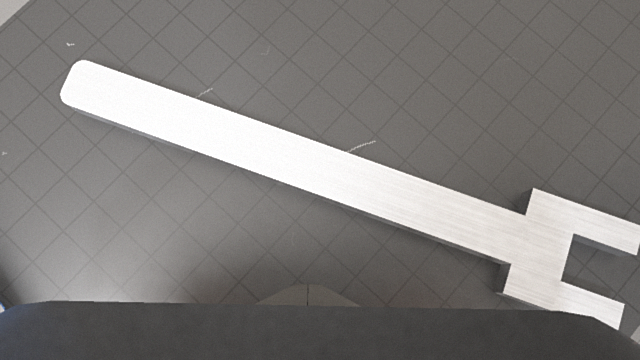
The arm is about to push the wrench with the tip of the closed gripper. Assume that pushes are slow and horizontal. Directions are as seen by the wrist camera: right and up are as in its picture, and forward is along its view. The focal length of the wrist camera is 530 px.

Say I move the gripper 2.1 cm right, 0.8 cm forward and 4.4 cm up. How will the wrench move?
It slides, and turns clockwise by about 10° (seen from above).

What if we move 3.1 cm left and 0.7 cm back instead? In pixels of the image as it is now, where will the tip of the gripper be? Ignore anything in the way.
(194, 297)

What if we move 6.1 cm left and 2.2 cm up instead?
(96, 215)
